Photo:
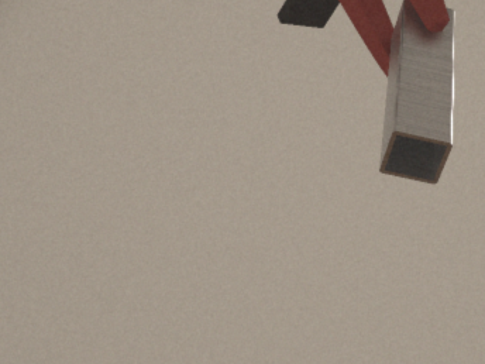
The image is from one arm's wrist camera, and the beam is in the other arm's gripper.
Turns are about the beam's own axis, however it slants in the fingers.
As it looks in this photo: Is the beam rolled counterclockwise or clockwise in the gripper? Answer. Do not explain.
counterclockwise
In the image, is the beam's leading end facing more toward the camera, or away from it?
toward
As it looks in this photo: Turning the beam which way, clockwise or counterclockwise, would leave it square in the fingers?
clockwise
